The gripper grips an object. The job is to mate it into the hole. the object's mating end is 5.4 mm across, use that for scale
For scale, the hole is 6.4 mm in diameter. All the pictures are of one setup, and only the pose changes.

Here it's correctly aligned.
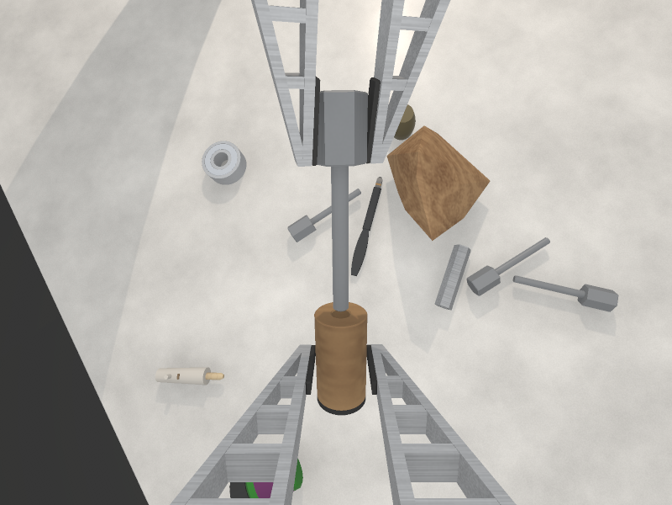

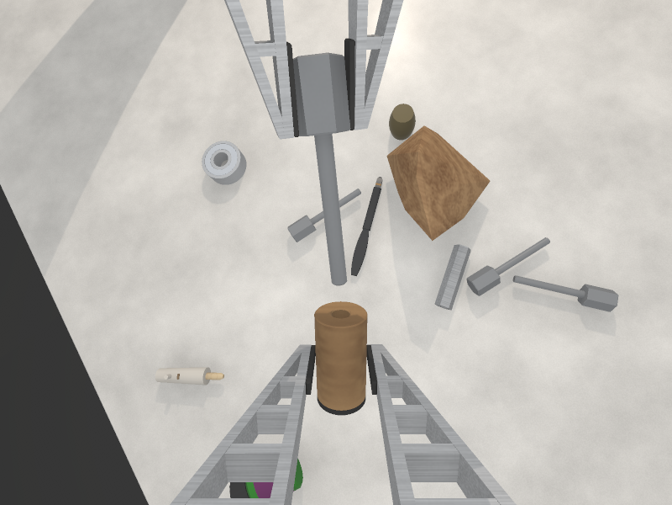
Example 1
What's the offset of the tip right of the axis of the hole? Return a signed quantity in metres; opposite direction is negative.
0.000

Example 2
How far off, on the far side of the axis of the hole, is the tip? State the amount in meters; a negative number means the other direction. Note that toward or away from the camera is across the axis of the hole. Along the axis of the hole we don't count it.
0.002

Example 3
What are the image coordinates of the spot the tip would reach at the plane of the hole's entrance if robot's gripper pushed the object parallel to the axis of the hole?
[339, 310]

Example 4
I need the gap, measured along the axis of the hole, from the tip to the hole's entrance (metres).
0.011
